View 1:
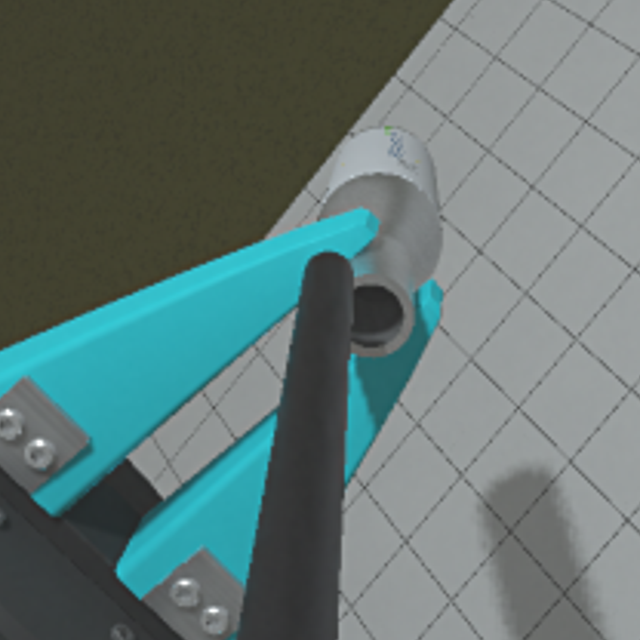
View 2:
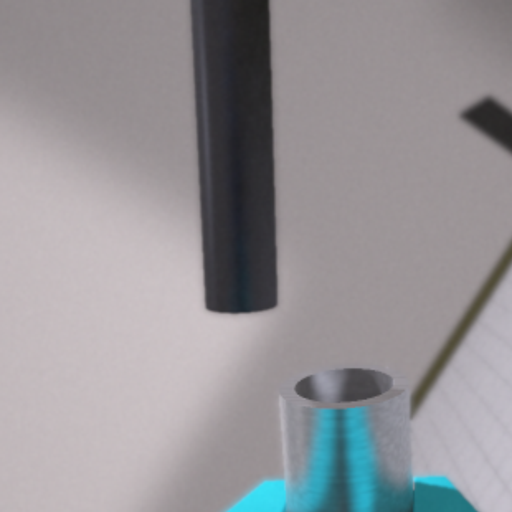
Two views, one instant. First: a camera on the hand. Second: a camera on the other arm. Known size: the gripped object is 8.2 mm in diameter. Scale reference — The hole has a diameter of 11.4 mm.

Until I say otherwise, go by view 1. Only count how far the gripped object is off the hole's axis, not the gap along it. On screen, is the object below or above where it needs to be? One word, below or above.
above
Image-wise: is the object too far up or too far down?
Too far up
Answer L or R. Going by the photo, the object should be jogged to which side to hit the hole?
R
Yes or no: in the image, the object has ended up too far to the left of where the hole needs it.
Yes
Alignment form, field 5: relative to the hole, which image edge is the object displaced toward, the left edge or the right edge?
Left edge
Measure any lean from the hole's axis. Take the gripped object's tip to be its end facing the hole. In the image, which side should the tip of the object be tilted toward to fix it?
Right
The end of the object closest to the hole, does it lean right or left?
It leans left.
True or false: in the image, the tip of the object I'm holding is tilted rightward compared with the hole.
False
